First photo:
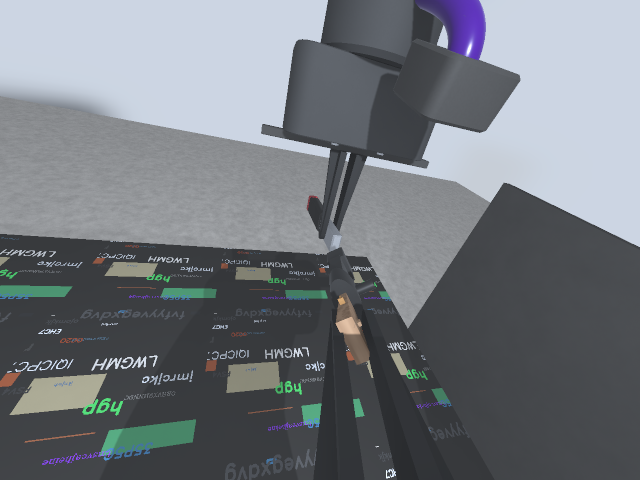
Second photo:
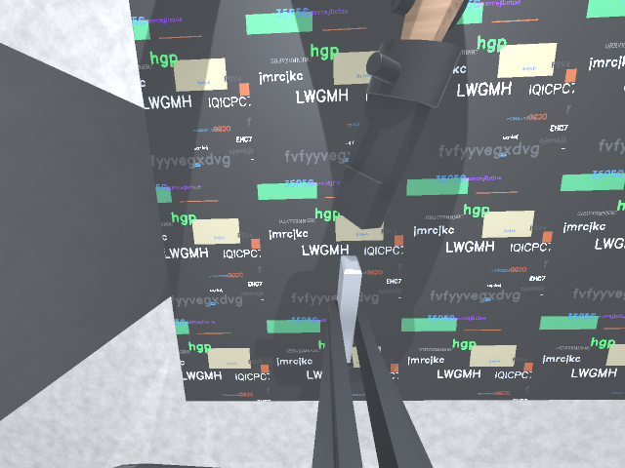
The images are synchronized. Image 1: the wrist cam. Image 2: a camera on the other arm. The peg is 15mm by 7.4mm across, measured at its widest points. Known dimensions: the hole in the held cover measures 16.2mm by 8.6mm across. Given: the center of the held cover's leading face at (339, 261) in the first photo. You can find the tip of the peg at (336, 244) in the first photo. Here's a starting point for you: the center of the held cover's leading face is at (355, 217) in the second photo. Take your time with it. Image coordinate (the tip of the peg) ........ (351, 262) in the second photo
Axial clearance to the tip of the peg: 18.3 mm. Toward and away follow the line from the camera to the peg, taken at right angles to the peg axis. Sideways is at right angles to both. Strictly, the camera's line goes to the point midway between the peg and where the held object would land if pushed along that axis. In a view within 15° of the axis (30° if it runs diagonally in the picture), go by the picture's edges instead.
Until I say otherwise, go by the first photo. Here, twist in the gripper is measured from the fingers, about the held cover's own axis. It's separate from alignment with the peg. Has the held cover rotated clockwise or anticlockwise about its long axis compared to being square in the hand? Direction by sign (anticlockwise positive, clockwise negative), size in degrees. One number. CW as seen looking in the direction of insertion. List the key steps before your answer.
Across its leading end, its midline runs from (331, 264) to (346, 258)
Square in the fingers, that would run from (331, 261) to (347, 261)
So it's rolled about 27° anticlockwise
So: +27
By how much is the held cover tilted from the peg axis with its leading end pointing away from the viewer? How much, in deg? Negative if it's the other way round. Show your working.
Leading end at (339, 261)
50 mm back along its center line: (345, 294)
If it were straight, that would be at (361, 304)
The difference has a component of 14.5 px toward the viewer
At about 1.43 px/mm, that's 14.5 / 1.43 = 10.1 mm
Its tail end leans asin(10.1 / 50) = 12° that way, so its leading end points away from the viewer
So: +12
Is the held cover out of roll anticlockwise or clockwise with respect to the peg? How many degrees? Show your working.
Across its leading end, its midline runs from (331, 264) to (346, 258)
Matched to the peg, that would run from (331, 259) to (347, 262)
So it's rolled about 36° anticlockwise
So: anticlockwise, 36 degrees
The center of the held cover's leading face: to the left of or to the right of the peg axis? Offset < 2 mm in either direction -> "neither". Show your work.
Leading end at (339, 261), peg at (336, 244)
Gap along the axis ≈ 18.3 mm
Pushed straight on, it lands at (333, 250)
Its miss has a component of 5.0 px to the left
Scale that way ≈ 1.26 px/mm
Offset = 5.0 / 1.26 = 4.0 mm
So: left
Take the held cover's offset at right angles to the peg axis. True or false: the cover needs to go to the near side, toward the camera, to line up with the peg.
True
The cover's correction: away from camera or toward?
Toward the camera.
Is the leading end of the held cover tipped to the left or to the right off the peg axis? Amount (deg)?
right, 6 degrees
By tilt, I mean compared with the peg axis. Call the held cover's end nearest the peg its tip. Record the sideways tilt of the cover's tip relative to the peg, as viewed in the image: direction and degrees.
Right, 6°
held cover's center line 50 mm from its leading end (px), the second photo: (404, 81)
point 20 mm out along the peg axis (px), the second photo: (356, 217)
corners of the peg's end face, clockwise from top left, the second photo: (342, 254), (356, 255), (361, 271), (345, 270)
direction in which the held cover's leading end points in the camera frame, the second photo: [-0.24, 0.86, 0.45]
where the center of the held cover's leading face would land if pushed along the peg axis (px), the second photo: (351, 256)
